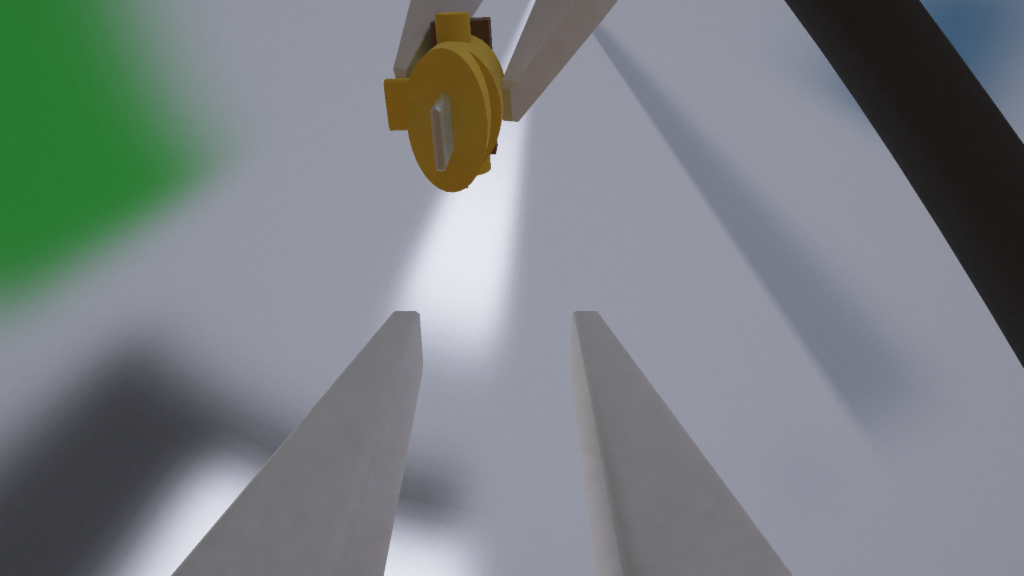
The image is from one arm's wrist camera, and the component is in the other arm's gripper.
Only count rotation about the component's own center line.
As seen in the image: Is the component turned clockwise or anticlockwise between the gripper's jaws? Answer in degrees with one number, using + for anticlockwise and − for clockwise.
+6
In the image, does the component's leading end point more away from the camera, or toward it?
toward
